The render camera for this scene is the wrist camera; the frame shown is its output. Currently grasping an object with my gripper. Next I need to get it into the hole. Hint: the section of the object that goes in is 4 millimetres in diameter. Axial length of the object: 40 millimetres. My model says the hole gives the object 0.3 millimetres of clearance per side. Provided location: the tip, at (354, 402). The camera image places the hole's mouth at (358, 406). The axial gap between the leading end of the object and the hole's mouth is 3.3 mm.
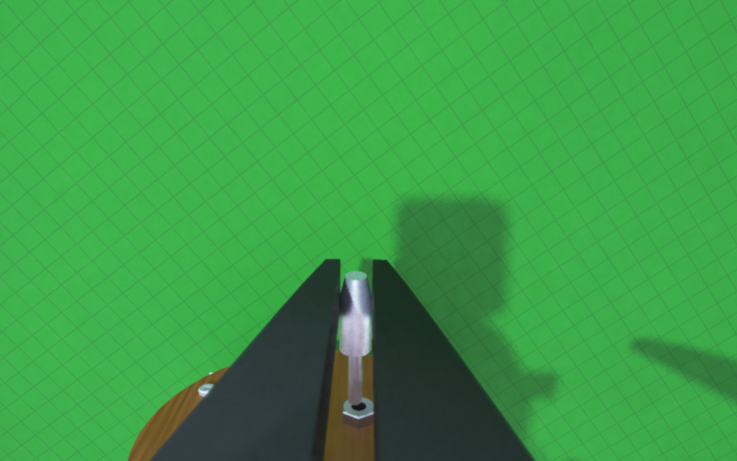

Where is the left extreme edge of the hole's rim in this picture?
(351, 406)

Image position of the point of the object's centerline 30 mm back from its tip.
(355, 309)

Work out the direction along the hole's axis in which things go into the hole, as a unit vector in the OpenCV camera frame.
[-0.01, 0.96, 0.28]

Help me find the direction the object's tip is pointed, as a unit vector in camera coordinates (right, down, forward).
[-0.01, 0.94, 0.34]

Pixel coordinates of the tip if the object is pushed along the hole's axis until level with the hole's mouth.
(354, 411)

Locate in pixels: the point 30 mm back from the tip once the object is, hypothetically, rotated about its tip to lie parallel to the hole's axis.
(355, 306)

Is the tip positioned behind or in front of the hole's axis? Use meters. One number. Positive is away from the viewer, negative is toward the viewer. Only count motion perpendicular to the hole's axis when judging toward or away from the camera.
-0.0027

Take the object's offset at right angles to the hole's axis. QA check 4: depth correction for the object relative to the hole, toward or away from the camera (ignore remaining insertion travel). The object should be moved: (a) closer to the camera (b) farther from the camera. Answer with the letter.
b

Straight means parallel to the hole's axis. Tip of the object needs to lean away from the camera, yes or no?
No

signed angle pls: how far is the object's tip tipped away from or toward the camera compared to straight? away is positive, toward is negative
+3°

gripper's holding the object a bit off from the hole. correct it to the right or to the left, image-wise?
to the right

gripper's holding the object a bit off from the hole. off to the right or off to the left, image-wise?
to the left

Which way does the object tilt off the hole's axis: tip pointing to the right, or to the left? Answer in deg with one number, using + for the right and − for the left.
0
